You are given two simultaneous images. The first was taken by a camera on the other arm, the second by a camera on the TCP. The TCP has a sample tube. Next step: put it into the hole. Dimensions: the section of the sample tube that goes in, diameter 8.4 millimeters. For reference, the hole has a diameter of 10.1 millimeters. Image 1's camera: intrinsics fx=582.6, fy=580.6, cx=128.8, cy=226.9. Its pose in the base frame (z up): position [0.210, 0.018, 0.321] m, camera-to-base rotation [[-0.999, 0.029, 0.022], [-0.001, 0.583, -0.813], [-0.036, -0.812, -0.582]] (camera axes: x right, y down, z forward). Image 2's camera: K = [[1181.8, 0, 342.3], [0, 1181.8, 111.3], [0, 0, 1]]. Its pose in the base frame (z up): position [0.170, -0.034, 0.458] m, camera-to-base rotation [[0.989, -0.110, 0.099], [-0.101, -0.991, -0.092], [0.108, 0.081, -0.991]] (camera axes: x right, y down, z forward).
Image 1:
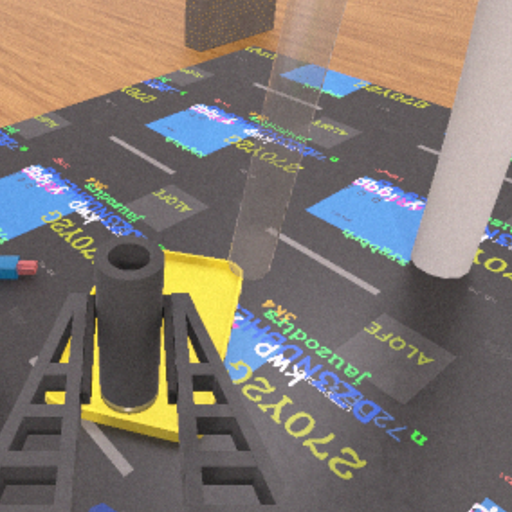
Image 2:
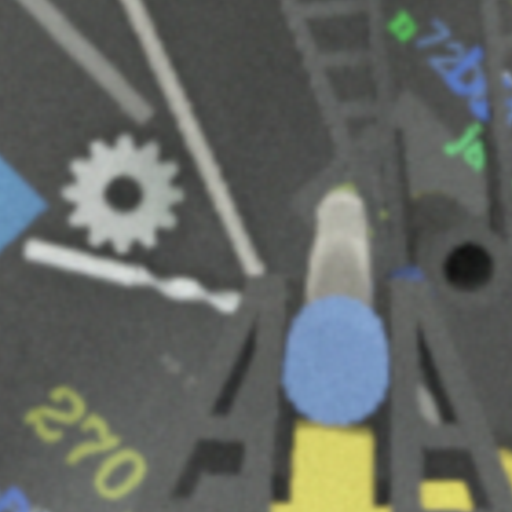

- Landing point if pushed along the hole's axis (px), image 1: [242, 300]
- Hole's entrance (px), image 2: [468, 267]
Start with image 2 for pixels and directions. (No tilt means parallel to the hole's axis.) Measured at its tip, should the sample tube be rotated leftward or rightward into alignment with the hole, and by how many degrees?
Leftward, 4°
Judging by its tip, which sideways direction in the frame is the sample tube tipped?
Right
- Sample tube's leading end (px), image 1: [247, 267]
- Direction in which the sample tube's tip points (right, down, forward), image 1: [-0.08, 0.80, 0.59]
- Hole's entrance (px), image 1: [129, 256]
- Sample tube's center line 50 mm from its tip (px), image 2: [339, 270]
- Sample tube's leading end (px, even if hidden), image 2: [341, 213]
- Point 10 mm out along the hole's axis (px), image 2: [478, 279]
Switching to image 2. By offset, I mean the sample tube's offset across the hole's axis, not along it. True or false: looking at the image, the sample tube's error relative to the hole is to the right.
False
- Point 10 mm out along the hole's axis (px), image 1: [129, 221]
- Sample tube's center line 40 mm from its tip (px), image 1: [296, 79]
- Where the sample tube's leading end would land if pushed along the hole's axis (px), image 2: [338, 205]
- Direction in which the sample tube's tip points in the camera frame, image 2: [0.00, -0.08, 1.00]
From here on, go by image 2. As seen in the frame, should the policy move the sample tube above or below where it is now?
Below
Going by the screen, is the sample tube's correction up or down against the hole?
The correction is down on the screen.
